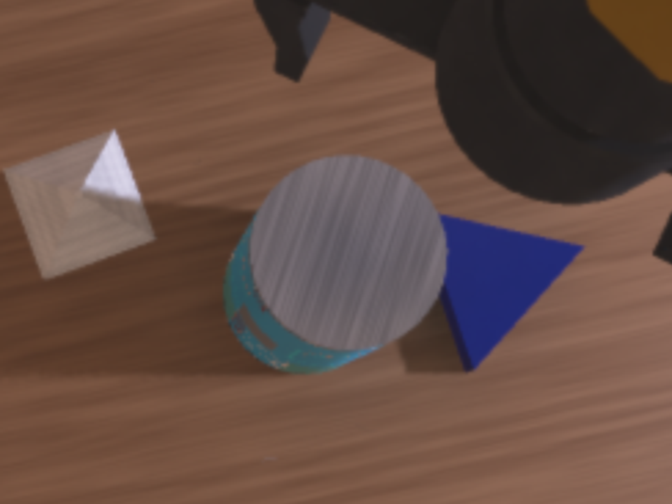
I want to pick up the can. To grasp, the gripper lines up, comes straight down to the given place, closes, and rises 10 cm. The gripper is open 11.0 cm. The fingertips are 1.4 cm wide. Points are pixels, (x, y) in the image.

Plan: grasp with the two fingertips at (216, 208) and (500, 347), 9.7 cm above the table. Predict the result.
It's held firmly, and lifts cleanly.
